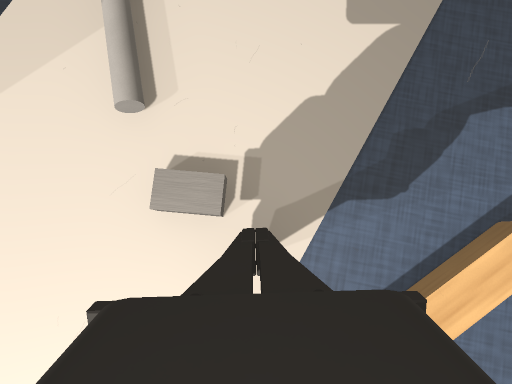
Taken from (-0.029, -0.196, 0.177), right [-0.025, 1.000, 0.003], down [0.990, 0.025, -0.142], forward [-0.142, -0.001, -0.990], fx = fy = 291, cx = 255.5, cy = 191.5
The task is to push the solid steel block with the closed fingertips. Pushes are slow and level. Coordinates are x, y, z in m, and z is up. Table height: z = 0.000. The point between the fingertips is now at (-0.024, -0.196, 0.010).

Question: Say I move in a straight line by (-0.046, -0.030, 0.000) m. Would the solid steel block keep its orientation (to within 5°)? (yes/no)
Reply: no

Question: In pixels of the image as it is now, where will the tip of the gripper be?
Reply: (206, 163)

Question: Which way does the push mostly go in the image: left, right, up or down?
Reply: up

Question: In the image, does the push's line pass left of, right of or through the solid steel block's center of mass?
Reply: Right of it
